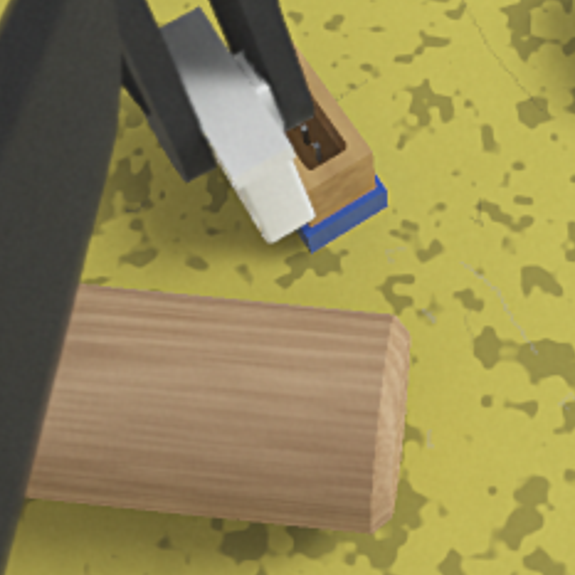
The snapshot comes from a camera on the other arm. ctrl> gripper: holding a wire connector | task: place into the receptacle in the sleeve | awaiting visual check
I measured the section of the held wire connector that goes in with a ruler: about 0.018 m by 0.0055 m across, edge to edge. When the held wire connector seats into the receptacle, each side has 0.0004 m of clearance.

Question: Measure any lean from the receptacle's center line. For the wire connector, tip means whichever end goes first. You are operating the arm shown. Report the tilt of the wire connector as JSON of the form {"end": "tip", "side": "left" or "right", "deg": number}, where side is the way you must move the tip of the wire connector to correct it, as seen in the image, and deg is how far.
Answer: {"end": "tip", "side": "left", "deg": 5}
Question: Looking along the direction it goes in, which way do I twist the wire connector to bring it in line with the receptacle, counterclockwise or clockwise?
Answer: Twist it 2° counterclockwise.
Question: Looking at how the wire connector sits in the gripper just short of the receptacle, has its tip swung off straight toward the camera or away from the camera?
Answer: Its tip has swung 7° toward the camera.
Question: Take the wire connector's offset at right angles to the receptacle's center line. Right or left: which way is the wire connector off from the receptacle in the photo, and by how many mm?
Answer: Left, 5.9 mm
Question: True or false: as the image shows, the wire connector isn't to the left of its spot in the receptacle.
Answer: False
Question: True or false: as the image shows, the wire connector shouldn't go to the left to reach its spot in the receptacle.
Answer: True
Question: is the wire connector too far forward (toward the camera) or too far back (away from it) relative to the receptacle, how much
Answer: too far forward, 21.2 mm
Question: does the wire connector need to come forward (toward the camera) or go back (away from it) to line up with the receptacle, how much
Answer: back, 21.2 mm
